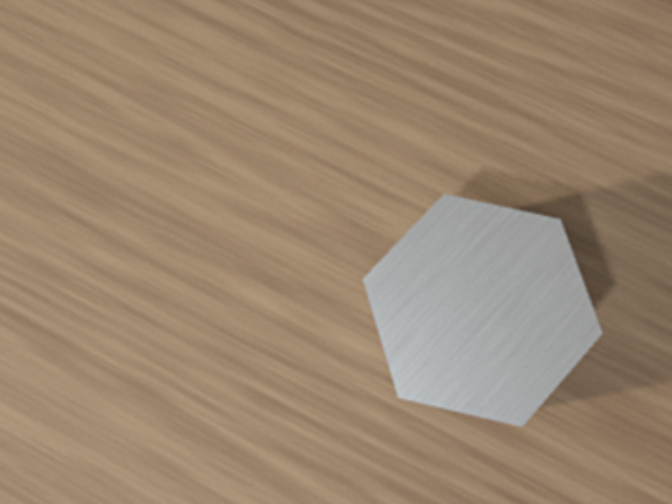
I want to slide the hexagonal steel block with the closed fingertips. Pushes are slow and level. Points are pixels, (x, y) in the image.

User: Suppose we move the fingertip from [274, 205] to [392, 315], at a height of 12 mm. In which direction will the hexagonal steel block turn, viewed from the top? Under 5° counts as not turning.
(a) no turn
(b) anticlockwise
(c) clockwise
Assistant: b
